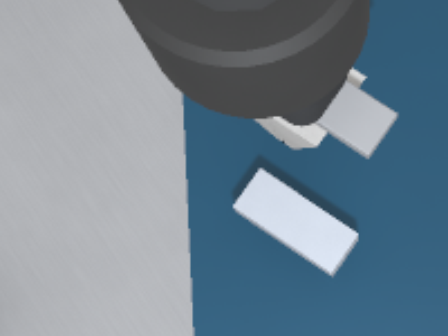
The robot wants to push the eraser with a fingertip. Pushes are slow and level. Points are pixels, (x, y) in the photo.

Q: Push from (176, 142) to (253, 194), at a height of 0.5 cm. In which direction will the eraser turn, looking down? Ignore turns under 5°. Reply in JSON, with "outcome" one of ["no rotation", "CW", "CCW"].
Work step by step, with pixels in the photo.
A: In the photo, it goes mostly right.
The center of mass is at (296, 222).
The push's line passes through the center of mass.
Pushing right, through the center of mass, slides it with almost no turn.
Answer: {"outcome": "no rotation"}
